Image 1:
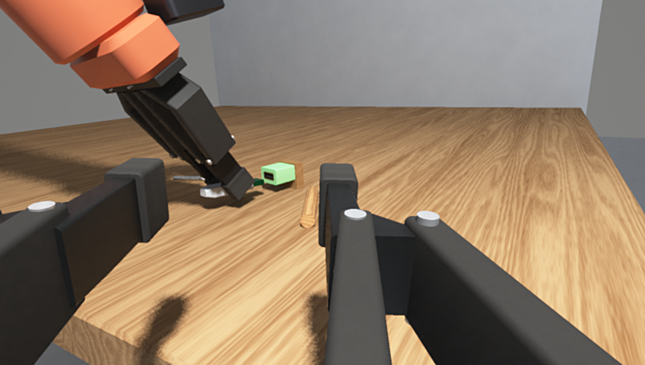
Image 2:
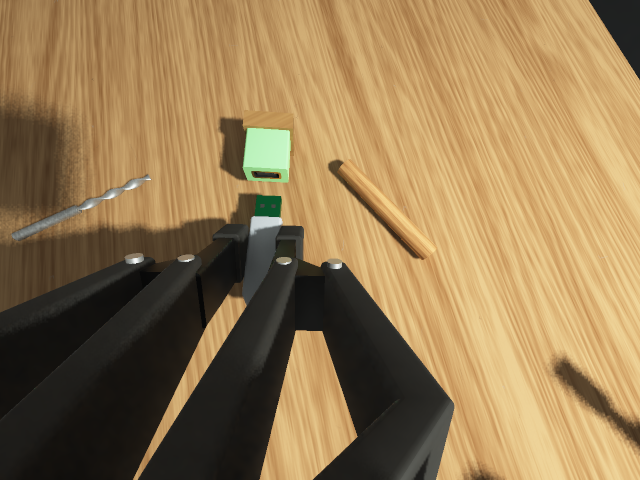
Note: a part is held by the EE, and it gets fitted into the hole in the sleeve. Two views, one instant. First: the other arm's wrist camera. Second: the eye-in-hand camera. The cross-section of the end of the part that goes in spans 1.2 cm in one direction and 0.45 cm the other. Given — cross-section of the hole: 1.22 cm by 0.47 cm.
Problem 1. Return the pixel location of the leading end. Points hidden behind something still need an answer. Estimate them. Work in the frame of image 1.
(260, 181)
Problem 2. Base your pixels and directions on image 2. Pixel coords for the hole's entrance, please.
(266, 175)
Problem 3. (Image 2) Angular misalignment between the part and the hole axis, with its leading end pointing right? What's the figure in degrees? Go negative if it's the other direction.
+1
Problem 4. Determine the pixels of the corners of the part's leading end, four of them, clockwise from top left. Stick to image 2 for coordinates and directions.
(256, 194), (281, 195), (282, 199), (258, 199)
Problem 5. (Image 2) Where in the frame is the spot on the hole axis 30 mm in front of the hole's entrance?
(261, 232)
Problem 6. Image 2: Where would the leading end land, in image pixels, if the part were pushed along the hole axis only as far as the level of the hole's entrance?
(271, 177)
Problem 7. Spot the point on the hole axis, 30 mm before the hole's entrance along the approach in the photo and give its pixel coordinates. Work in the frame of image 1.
(240, 183)
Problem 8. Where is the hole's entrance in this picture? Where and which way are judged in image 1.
(268, 176)
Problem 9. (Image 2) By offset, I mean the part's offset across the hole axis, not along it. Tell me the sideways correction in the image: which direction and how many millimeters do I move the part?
Left, 2.3 mm
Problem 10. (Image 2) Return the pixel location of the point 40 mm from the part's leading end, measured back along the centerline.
(261, 277)
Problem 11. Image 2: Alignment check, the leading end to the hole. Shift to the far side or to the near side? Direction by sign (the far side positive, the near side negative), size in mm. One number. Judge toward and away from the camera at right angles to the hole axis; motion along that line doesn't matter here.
-1.5
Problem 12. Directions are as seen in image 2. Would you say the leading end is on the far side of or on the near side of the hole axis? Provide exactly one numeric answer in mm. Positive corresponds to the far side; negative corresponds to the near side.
+1.5
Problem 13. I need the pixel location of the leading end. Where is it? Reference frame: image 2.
(269, 197)
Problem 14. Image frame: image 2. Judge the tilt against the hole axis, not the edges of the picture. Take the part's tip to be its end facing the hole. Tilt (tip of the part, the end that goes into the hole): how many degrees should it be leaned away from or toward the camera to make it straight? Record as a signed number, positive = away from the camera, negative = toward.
-3°
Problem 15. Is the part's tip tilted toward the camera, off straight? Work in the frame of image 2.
No.
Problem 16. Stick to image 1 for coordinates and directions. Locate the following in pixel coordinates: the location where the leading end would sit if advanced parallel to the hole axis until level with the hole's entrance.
(270, 178)
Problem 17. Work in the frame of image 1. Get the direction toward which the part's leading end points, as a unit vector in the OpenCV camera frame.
[0.71, -0.17, 0.69]
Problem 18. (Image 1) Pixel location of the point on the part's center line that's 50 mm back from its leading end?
(207, 192)
